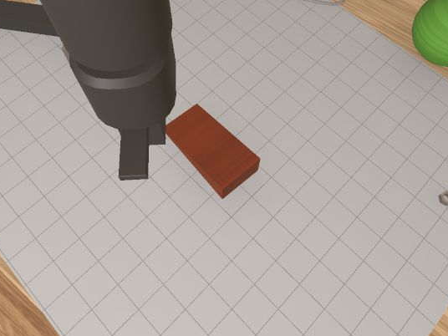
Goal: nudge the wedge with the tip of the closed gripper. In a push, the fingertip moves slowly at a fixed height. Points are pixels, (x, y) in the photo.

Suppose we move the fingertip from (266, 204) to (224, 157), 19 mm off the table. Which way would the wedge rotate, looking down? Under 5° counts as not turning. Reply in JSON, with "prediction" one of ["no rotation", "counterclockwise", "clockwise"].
{"prediction": "no rotation"}
